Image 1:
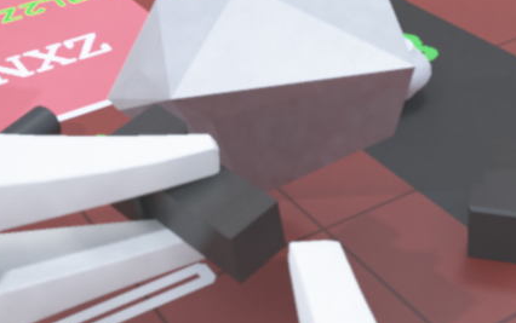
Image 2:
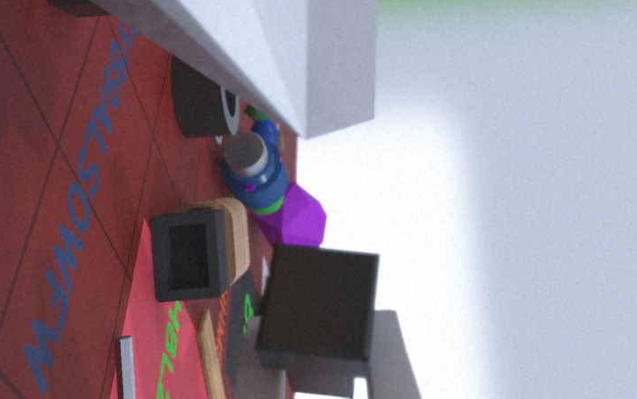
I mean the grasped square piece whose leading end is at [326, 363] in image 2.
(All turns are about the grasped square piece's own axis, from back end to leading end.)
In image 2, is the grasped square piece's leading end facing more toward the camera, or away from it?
away
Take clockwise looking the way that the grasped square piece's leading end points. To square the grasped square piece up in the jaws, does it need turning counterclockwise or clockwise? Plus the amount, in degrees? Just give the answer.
10° counterclockwise
